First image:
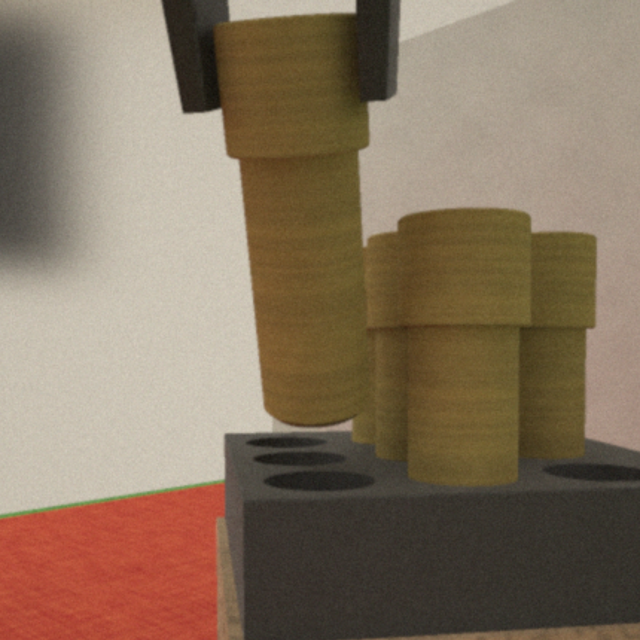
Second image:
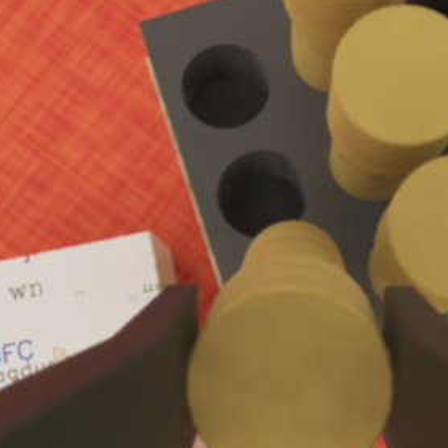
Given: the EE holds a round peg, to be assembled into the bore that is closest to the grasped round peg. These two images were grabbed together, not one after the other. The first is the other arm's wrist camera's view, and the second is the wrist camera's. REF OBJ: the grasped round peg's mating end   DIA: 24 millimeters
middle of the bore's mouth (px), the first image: x=319, y=480
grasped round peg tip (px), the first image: x=317, y=408
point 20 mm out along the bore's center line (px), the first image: x=319, y=388
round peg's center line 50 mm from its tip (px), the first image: x=300, y=184
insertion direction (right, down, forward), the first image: [0.00, 1.00, 0.05]
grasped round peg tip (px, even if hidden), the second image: x=293, y=268
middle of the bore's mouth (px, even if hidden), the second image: x=300, y=306
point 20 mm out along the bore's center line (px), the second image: x=301, y=300
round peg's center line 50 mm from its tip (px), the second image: x=291, y=326
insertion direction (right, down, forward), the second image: [-0.02, 0.14, 0.99]
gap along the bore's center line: 14.8 mm
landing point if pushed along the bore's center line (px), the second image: x=293, y=276
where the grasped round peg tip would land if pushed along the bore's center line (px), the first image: x=317, y=473
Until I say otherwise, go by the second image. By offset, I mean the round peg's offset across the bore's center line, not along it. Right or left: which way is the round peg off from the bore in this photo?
It's off to the left.
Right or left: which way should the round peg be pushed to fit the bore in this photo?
It should be pushed to the right.
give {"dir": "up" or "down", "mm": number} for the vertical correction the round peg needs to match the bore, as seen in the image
{"dir": "down", "mm": 8.2}
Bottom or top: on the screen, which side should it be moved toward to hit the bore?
bottom
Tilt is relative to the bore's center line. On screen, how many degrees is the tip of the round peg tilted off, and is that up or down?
19.5°, up
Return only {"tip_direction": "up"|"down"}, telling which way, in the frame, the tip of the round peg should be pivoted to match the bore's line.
{"tip_direction": "down"}
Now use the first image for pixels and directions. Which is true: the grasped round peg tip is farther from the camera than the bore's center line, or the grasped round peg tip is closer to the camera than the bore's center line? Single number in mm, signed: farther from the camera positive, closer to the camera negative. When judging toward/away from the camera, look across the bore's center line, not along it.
8.4
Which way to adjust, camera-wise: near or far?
Near.
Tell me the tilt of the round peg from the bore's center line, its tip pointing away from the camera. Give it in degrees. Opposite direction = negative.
19.2
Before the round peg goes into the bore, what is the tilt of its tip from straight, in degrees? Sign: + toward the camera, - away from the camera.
-19.2°
